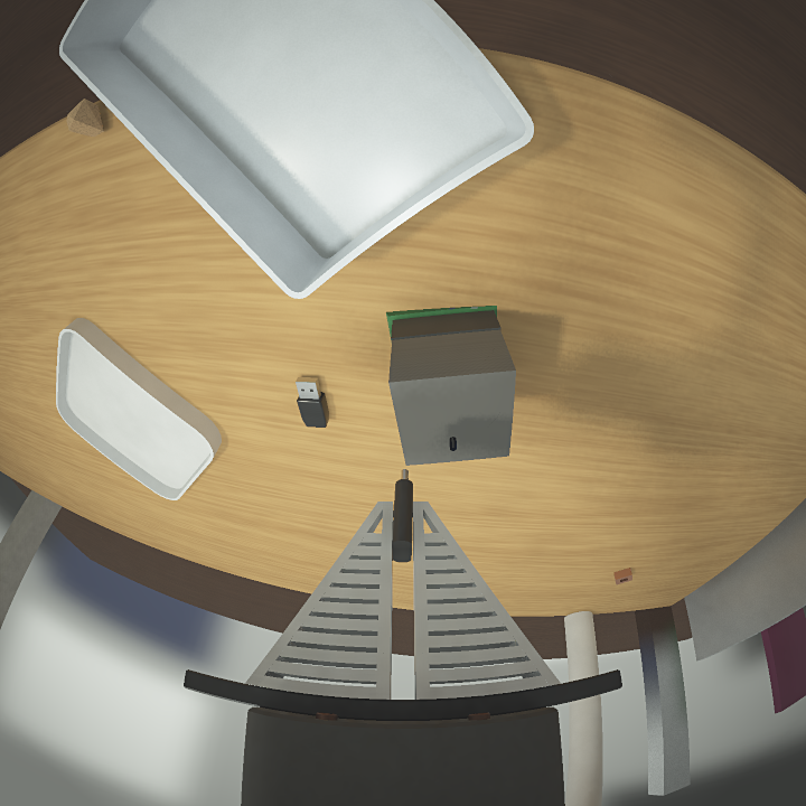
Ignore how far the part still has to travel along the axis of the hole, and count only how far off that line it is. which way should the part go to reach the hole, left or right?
right
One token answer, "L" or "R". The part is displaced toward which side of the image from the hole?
L
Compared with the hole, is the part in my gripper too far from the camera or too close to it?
It's too close to the camera.
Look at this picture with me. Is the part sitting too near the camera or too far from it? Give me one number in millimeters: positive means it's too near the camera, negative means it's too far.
+9.5 mm
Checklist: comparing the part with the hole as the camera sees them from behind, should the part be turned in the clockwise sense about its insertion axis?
No
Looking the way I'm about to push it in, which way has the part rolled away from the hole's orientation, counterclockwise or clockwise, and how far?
Clockwise, 8°.
